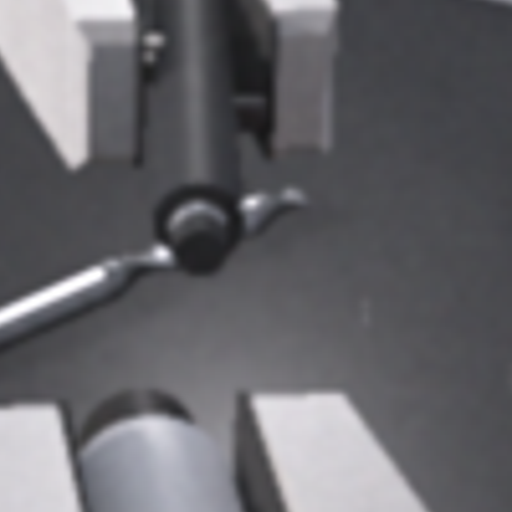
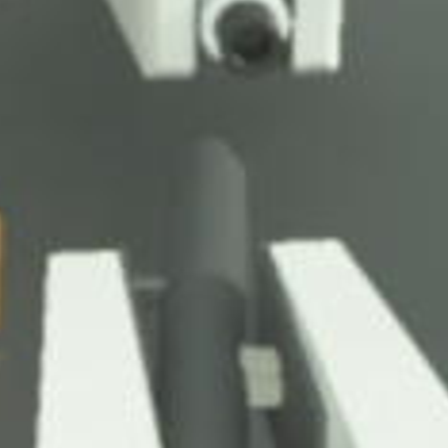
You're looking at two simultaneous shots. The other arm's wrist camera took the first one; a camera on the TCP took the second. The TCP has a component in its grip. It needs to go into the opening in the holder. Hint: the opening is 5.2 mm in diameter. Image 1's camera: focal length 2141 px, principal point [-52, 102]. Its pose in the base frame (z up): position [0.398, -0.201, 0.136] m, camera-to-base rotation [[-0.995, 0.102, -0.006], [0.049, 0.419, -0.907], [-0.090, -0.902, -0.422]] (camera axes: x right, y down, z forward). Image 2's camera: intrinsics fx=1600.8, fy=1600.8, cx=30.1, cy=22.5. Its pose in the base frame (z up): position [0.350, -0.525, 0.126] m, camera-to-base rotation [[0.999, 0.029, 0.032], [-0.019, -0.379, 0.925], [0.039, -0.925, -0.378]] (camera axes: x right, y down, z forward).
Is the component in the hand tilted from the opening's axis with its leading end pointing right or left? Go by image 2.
right
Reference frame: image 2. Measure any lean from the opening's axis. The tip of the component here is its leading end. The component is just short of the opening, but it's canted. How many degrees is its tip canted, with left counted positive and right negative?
-7°
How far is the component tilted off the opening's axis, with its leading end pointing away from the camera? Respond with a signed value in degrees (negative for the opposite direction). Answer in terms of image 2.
3
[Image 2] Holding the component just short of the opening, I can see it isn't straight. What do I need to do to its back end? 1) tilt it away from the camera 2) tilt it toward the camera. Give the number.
1
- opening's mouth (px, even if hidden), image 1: [137, 435]
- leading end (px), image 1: [200, 254]
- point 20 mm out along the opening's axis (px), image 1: [106, 304]
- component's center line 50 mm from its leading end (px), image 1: [191, 32]
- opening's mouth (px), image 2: [252, 47]
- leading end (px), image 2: [208, 155]
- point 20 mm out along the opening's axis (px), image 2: [276, 116]
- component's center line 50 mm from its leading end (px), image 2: [200, 426]
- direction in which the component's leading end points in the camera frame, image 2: [0.12, -0.39, 0.91]
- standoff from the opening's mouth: 29 mm
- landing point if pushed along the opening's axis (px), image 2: [182, 51]
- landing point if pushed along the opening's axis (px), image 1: [259, 433]
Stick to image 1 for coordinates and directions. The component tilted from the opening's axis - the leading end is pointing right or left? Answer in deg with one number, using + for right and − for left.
-8
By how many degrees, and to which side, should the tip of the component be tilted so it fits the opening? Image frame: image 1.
8° to the right
